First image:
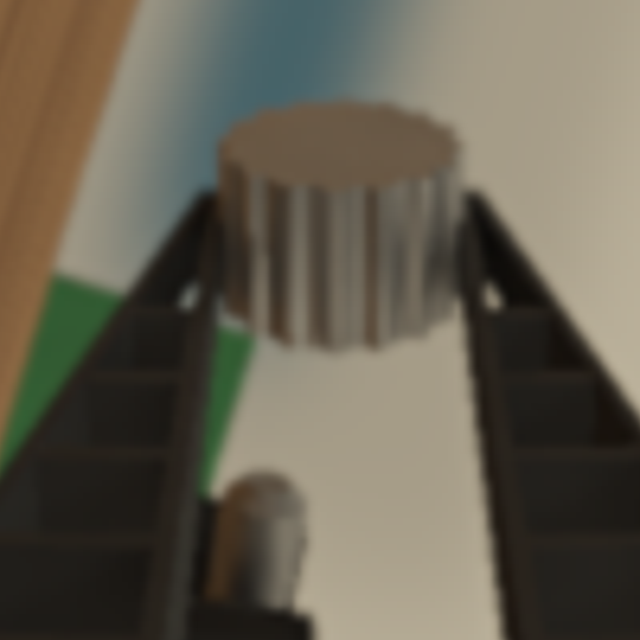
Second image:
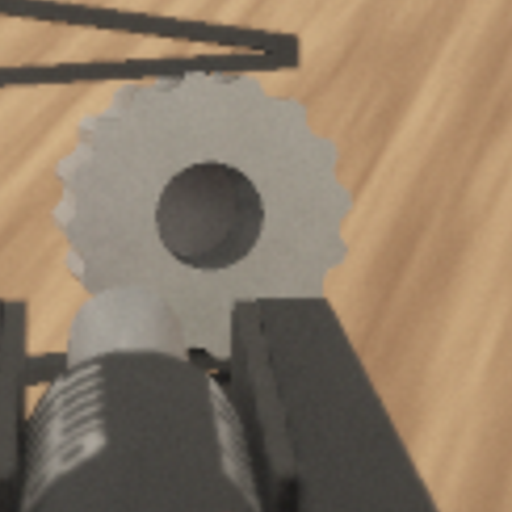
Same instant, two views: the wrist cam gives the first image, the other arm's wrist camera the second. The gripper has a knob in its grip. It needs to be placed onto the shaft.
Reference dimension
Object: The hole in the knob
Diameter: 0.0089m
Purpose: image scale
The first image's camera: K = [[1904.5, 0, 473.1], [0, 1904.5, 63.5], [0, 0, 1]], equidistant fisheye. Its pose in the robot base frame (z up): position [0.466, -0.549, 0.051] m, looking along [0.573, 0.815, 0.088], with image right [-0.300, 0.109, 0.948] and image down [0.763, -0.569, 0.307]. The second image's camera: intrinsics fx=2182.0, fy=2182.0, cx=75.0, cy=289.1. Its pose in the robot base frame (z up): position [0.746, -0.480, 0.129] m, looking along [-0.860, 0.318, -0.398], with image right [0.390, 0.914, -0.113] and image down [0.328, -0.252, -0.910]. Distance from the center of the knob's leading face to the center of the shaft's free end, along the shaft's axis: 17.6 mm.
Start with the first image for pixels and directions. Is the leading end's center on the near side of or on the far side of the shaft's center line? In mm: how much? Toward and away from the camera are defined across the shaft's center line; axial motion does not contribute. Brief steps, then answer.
The first image: leading end at (340,297), shaft at (269,481)
The second image: leading end at (209,216), shaft at (125,333)
Let g be the gap along the axis, d the offset away from the first image's camera, and s the offset to the right in the first image
s ≈ 3.3 mm
In the first image it looks 19.2 mm out along the axis: 0.89 g + 0.45 d = 19.2
In the second image it looks 7.5 mm across the axis (right is positive): 1.0 d - 0.05 s = 7.5
Solving: g = 17.7 mm, d = 7.7 mm
Answer: far side, 7.7 mm
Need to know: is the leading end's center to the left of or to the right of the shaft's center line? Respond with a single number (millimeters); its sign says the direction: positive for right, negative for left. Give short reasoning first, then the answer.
Leading end at (340,297), shaft at (269,481)
Gap along the axis ≈ 17.6 mm
Pushed straight on, it lands at (308,455)
Its miss has a component of 33.2 px right
Scale that way ≈ 9.98 px/mm
Offset = 33.2 / 9.98 = 3.3 mm
Answer: 3.3
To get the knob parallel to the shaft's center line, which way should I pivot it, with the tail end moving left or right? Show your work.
Leading end at (340,297)
10 mm back along its center line: (341,205)
If it were straight, that would be at (360,203)
The difference has a component of 18.8 px left
At about 10.3 px/mm, that's 18.8 / 10.3 = 1.8 mm
Its tail end leans asin(1.8 / 10) = 10° that way, so its leading end points right
Answer: right
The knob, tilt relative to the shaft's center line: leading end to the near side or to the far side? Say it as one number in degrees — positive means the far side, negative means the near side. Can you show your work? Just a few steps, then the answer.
If it were straight, the knob would be seen about 69° from end-on
It's seen about 63° from end-on
Its tail end leans 69 - 63 = 6° to the near side, so its leading end points to the far side
Answer: 6
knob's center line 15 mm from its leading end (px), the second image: (185,204)
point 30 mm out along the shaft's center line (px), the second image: (118,226)
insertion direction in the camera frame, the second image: [0.00, 0.30, -0.96]
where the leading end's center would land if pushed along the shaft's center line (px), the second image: (223,279)
